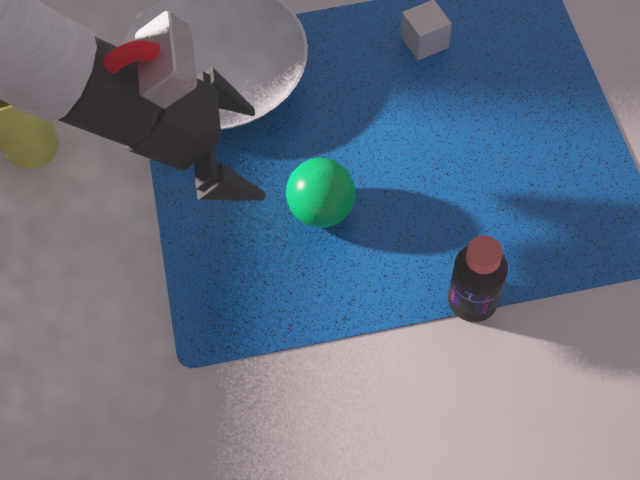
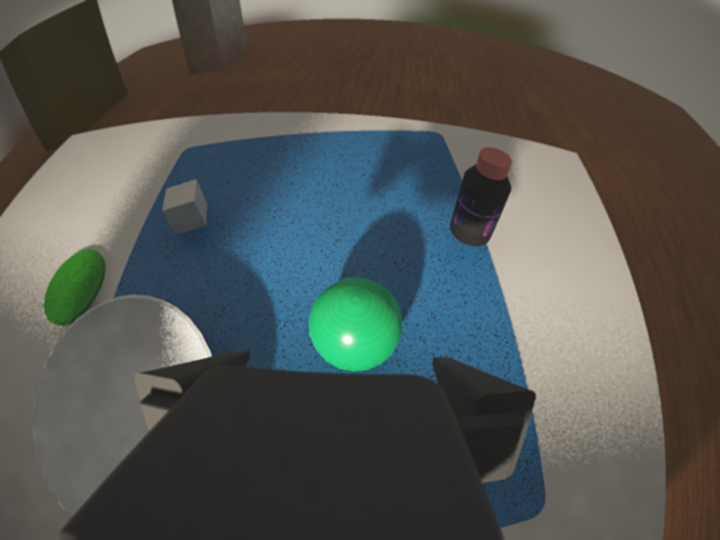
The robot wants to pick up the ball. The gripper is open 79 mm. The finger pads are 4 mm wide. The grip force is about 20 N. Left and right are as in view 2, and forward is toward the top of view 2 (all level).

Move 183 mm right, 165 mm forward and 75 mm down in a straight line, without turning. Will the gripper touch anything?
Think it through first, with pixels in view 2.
Path of the gripper's tip: [339, 360] to [534, 216]
Height above the table: 98 mm to 23 mm
After 222 mm, a finger hits the bottle at [484, 221].
Answer: Yes.
